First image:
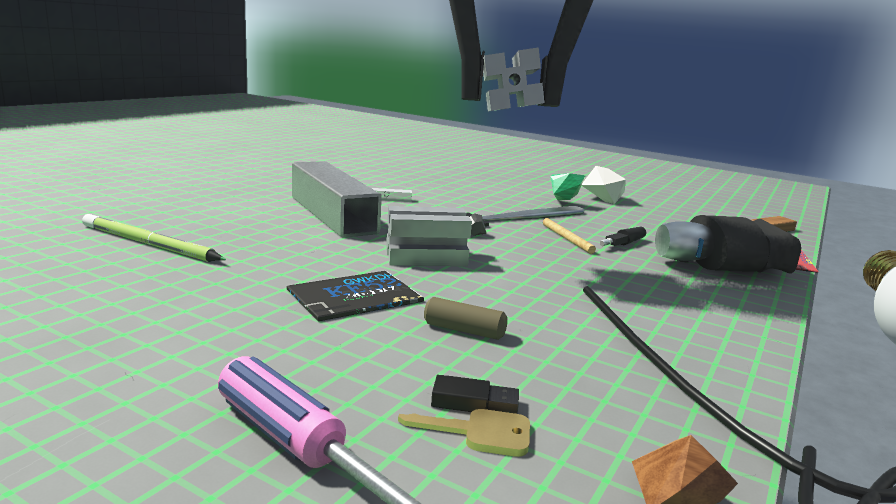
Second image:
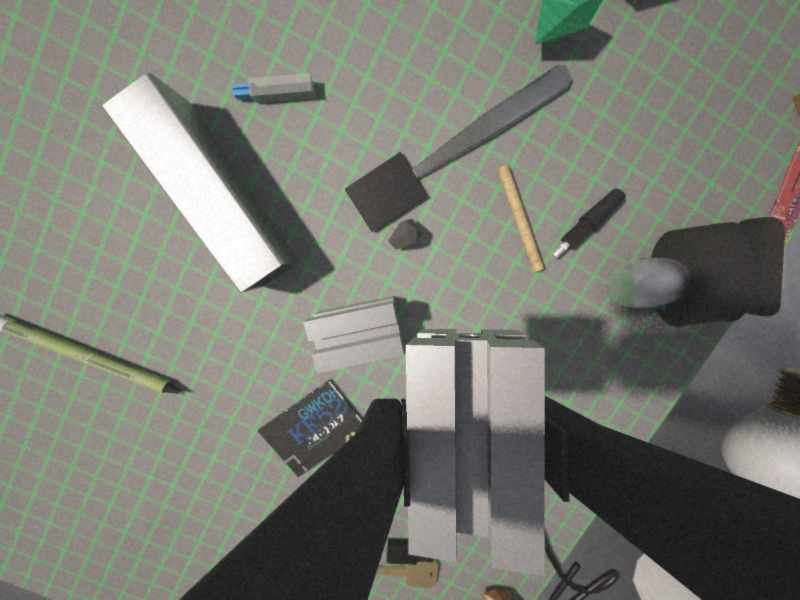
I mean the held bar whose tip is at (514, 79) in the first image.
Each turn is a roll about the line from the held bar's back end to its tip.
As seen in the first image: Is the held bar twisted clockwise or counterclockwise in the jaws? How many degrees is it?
Counterclockwise, 12°

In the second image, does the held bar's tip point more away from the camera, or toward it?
Away

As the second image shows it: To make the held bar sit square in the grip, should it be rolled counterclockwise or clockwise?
Counterclockwise
